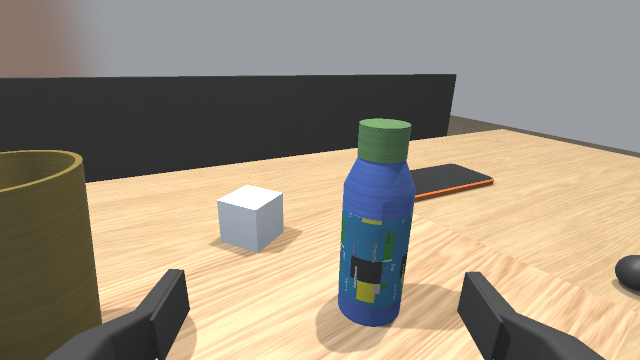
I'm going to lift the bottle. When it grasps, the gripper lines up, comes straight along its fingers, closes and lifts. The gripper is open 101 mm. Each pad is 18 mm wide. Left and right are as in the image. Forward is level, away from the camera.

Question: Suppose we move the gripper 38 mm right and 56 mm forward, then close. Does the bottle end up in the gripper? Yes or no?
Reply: No

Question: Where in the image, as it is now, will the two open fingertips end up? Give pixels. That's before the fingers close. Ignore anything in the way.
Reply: (299, 220) and (489, 222)

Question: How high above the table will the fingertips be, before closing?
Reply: 77 mm

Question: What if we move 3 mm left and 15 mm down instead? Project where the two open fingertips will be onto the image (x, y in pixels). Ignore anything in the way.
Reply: (183, 321) and (445, 323)

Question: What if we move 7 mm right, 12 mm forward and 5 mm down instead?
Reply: (216, 280) and (462, 281)

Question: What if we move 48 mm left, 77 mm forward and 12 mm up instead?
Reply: (151, 181) and (328, 184)
